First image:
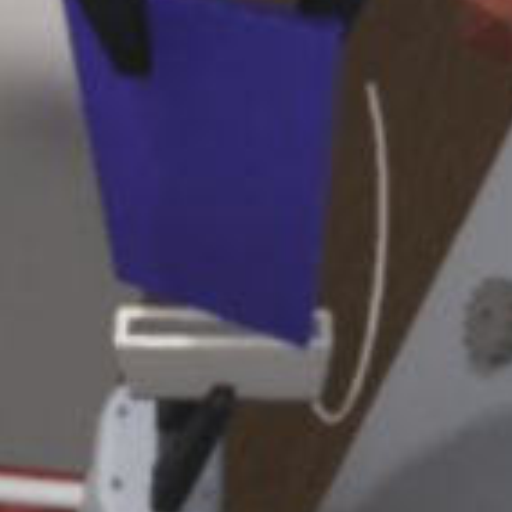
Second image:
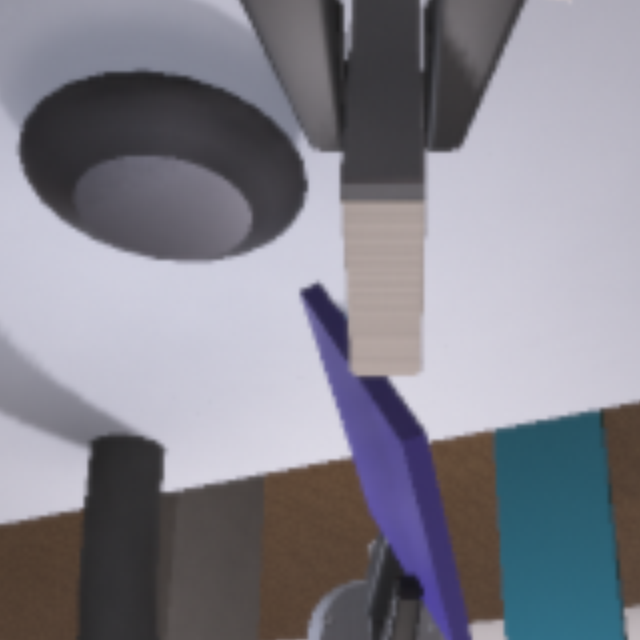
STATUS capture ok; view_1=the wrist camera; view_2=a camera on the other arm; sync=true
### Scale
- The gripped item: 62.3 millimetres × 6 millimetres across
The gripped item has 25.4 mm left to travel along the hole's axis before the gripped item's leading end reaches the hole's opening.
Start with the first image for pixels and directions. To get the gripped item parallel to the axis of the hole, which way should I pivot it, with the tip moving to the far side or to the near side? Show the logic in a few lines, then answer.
Tip at (211, 307)
50 mm back along its center line: (203, 176)
If it were straight, that would be at (207, 201)
The difference has a component of 26.9 px to the far side
At about 3.23 px/mm, that's 26.9 / 3.23 = 8.3 mm
Its tail end leans asin(8.3 / 50) = 10° that way, so its tip points to the near side
Answer: Far side

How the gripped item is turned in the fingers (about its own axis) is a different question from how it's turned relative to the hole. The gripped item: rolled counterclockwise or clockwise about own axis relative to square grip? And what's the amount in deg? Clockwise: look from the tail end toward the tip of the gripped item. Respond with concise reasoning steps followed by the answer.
Across its tip, its midline runs from (120, 273) to (309, 342)
Square in the fingers, that would run from (106, 307) to (317, 306)
So it's rolled about 26° clockwise
Answer: Clockwise, 26 degrees

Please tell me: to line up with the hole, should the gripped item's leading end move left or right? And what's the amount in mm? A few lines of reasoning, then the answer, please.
Tip at (211, 307), hole at (224, 326)
Gap along the axis ≈ 25.4 mm
Pushed straight in, it lands at (212, 347)
Its miss has a component of 11.6 px left
Scale that way ≈ 3.09 px/mm
Offset = 11.6 / 3.09 = 3.8 mm
Answer: Right, 3.8 mm

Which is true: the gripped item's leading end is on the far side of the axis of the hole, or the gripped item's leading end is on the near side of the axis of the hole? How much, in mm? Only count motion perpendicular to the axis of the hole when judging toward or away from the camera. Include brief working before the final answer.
The first image: tip at (211, 307), hole at (224, 326)
The second image: tip at (356, 354), hole at (387, 260)
Let g be the gap along the axis, d the offset away from the first image's camera, and s the offset to the right in the first image
s ≈ -3.7 mm
In the first image it looks 5.9 mm out along the axis: 0.49 g + 0.87 d + 0.01 s = 5.9
In the second image it looks 21.8 mm out along the axis: 0.78 g + 0.03 d - 0.63 s = 21.8
Solving: g = 25.2 mm, d = -7.4 mm
Answer: Near side, 7.4 mm

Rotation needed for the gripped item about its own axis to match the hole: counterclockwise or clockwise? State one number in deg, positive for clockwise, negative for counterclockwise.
-26
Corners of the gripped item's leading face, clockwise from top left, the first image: (125, 267), (313, 335), (305, 350), (115, 280)
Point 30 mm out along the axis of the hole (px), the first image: (223, 276)
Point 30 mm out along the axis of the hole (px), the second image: (389, 357)
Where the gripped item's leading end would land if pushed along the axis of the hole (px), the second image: (352, 270)

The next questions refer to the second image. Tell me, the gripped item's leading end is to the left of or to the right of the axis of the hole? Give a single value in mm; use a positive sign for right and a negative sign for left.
-7.8

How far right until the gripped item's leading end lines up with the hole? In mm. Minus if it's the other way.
+7.8
